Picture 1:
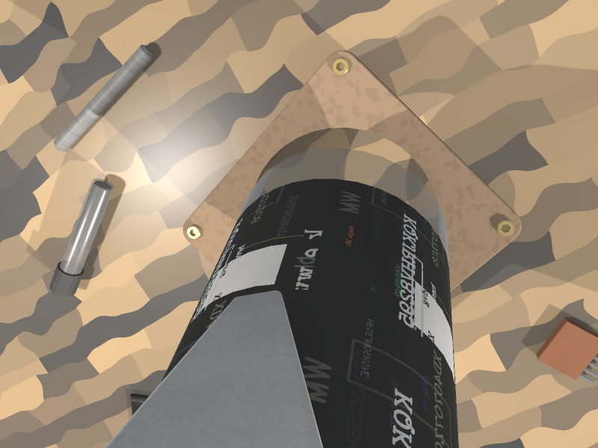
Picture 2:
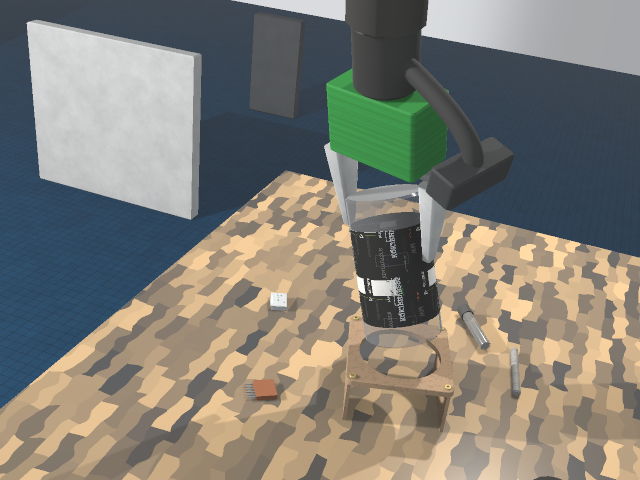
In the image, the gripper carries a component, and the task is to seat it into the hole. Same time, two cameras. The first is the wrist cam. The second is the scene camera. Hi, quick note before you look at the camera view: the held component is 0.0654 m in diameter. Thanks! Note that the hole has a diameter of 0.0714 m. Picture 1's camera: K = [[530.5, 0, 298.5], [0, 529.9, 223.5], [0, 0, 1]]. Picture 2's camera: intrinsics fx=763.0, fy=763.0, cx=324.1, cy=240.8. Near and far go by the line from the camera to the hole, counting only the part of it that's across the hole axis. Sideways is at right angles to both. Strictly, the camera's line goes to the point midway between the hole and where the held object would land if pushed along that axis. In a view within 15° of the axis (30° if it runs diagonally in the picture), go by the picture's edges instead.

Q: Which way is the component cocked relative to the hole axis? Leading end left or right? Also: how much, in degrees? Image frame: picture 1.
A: 10 deg left
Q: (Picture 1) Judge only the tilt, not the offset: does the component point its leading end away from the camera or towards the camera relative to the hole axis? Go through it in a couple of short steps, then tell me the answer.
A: If it were straight, the component would be seen about 19° from end-on
It's seen about 38° from end-on
Its back end leans 38 - 19 = 19° away from the camera, so its leading end points towards the camera
=> Towards
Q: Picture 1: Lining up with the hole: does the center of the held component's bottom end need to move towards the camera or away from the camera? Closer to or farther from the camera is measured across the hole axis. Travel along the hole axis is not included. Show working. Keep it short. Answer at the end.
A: Picture 1: leading end at (342, 234), hole at (341, 224)
Picture 2: leading end at (403, 334), hole at (400, 352)
Let g be the gap along the axis, d the offset away from picture 1's camera, and s the offset to the right in picture 1
s ≈ 2.0 mm
In picture 1 it looks 2.5 mm out along the axis: 0.32 g + 0.95 d - 0.02 s = 2.5
In picture 2 it looks 16.2 mm out along the axis: 0.81 g + 0.53 d - 0.23 s = 16.2
Solving: g = 24.1 mm, d = -5.5 mm
=> Away
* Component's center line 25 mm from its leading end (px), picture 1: (331, 287)
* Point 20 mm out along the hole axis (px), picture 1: (331, 241)
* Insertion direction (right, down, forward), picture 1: [0.23, -0.27, 0.93]
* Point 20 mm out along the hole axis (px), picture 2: (403, 334)
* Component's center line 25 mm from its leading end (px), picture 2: (400, 306)
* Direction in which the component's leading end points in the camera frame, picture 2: [0.15, 0.96, 0.23]
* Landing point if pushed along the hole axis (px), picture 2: (399, 356)
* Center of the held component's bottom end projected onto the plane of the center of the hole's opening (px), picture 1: (352, 215)
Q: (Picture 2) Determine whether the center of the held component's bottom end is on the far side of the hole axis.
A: No
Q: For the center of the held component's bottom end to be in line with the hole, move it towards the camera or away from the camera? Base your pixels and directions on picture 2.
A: Away
